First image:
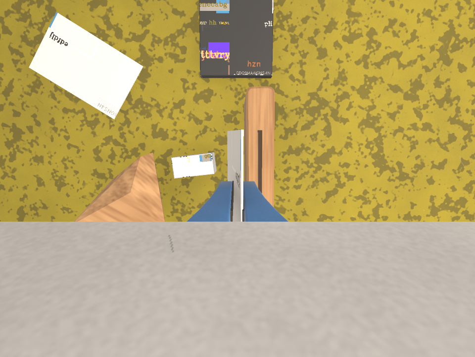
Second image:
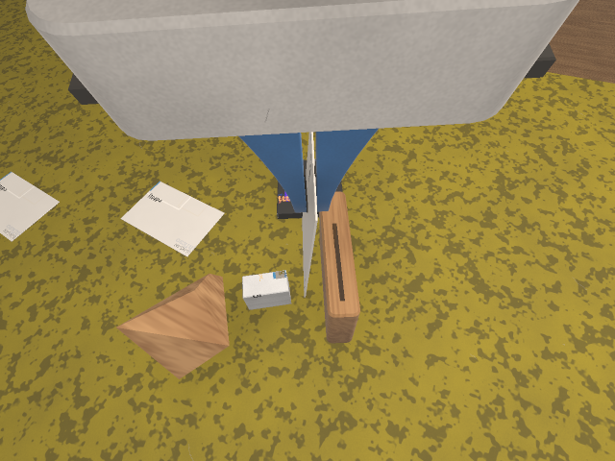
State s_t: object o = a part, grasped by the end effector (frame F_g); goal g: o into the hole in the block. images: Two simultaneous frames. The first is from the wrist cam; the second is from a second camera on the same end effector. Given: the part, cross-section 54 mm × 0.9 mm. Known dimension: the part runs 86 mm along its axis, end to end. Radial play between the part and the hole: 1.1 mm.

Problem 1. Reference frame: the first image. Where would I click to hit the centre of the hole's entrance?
[259, 171]
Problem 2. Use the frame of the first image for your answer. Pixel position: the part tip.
[228, 171]
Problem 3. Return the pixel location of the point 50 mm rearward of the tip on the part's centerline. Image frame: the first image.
[234, 185]
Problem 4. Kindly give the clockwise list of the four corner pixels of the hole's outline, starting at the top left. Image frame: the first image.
[257, 130], [262, 130], [262, 210], [257, 210]
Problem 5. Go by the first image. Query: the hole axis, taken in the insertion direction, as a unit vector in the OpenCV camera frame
[0.00, -0.13, 0.99]
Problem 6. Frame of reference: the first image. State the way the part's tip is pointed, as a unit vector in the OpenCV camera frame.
[-0.09, -0.17, 0.98]
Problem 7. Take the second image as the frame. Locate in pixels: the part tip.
[303, 256]
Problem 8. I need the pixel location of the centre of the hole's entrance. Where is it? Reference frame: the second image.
[338, 259]
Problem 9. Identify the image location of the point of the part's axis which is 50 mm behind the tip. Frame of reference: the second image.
[308, 212]
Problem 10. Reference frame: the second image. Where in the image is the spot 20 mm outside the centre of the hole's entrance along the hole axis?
[339, 243]
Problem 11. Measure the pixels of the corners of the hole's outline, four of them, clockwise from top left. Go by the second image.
[332, 223], [336, 223], [344, 301], [339, 301]
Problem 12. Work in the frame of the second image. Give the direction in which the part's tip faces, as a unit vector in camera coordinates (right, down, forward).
[-0.04, 0.50, 0.86]
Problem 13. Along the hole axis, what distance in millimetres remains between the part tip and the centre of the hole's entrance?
6 mm
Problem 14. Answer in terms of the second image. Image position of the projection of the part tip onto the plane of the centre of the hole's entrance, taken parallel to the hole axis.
[304, 260]
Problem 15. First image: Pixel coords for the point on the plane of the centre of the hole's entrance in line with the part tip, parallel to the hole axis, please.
[228, 170]
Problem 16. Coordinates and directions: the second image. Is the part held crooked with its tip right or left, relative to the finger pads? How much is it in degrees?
Left, 5°
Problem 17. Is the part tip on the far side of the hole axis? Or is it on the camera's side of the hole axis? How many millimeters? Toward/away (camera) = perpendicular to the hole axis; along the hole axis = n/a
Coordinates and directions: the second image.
Camera's side, 1 mm
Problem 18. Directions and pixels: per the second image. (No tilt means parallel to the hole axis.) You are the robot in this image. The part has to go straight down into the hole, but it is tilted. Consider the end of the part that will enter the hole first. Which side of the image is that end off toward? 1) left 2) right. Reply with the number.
1
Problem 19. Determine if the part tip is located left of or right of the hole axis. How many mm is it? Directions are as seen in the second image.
Left, 22 mm
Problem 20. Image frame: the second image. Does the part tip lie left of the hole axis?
Yes
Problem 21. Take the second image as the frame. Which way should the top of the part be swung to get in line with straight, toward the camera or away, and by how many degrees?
Away from the camera, 2°
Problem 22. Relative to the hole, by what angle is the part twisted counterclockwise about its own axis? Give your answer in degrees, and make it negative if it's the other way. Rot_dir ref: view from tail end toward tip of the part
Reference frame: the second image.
-1
